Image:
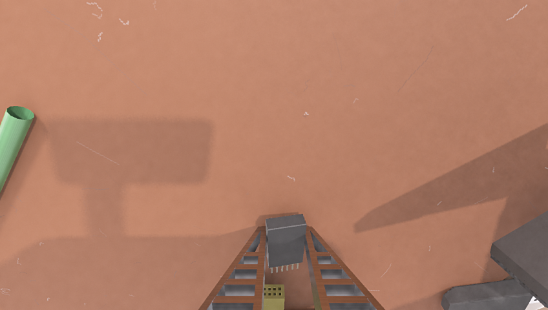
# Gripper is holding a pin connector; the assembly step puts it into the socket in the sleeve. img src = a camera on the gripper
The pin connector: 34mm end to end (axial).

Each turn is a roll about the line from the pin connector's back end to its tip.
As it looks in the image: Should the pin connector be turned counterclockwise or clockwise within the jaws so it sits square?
Clockwise
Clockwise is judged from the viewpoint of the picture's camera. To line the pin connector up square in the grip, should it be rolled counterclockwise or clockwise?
Clockwise
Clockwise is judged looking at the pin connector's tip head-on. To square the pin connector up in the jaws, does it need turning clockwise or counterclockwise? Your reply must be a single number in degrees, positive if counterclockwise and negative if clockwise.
10.3
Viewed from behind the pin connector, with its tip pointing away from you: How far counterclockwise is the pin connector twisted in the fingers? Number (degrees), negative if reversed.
10.3
